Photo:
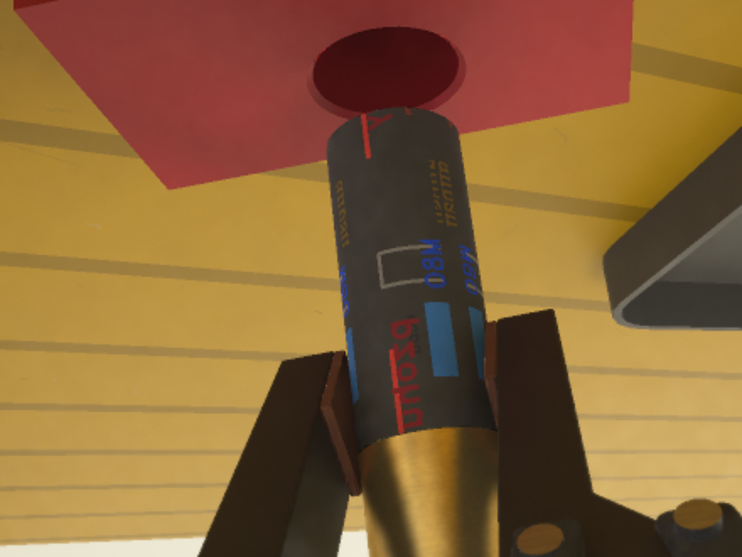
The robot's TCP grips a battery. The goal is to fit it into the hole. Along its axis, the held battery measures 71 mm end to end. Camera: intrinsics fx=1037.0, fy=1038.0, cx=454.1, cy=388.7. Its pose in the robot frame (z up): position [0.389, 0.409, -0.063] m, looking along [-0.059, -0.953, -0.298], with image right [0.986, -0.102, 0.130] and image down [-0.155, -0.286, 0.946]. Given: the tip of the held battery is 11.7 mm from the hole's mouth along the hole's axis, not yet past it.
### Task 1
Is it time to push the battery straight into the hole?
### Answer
Yes. It's lined up and straight, so guide it straight in.
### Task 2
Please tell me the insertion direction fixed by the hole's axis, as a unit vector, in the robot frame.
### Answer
[0.00, 0.00, -1.00]
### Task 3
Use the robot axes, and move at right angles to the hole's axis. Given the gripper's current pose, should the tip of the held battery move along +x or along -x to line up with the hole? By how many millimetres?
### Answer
+x, 0.5 mm
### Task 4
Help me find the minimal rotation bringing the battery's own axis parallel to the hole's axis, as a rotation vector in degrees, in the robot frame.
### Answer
[0, 0, 0]
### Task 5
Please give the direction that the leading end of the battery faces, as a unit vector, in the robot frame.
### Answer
[0.00, 0.00, -1.00]
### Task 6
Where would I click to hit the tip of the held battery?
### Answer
(392, 143)
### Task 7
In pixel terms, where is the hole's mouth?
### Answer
(387, 78)
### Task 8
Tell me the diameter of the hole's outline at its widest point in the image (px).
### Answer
146 px
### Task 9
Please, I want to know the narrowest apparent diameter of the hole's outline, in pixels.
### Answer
87 px
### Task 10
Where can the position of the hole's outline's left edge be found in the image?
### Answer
(314, 86)
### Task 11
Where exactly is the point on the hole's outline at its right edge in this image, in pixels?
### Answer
(459, 69)
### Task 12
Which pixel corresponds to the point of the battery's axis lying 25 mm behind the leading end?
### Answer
(411, 289)
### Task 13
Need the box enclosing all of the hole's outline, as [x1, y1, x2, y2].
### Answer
[314, 31, 459, 119]
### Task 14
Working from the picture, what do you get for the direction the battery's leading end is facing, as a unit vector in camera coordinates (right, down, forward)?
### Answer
[-0.13, -0.95, 0.30]
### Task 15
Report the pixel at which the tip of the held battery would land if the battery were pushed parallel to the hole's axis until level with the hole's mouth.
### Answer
(384, 79)
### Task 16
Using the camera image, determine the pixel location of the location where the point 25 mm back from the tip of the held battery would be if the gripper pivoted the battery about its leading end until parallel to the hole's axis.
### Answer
(411, 289)
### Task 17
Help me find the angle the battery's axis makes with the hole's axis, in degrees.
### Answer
0°
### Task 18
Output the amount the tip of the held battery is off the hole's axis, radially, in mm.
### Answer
0.5 mm
